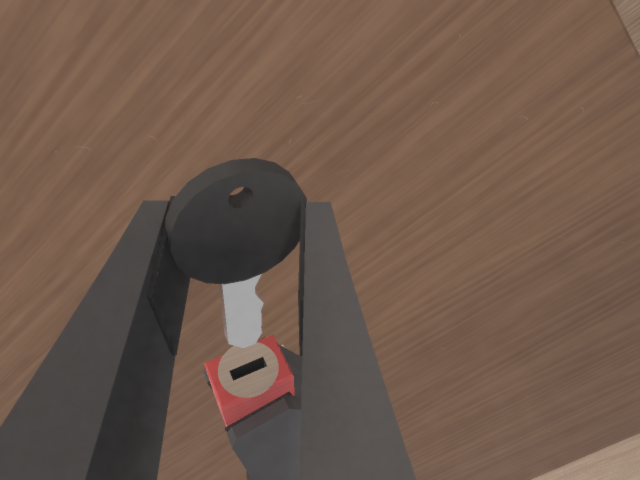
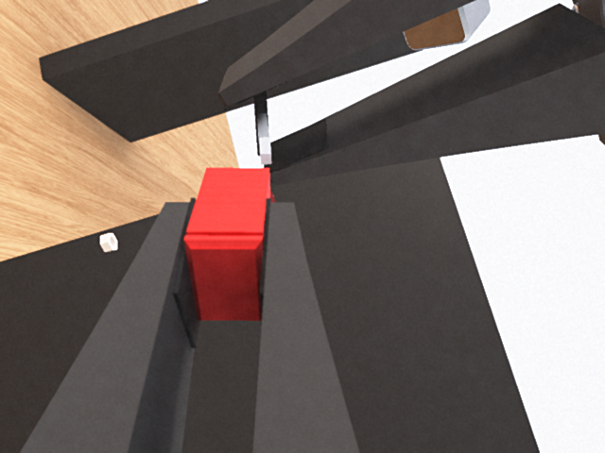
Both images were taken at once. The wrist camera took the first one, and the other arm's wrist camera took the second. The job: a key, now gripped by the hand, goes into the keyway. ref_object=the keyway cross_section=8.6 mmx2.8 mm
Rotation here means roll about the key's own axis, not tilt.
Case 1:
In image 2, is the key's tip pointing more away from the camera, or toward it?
Toward

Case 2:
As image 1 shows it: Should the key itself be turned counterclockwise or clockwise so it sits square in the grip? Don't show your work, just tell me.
Clockwise
